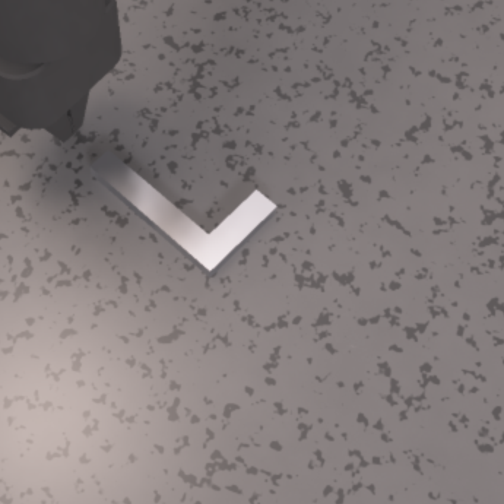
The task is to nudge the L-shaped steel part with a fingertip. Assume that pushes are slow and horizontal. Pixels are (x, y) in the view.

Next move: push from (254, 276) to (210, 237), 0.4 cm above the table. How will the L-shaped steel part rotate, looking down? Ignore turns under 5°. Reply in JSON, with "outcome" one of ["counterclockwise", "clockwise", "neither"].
{"outcome": "neither"}
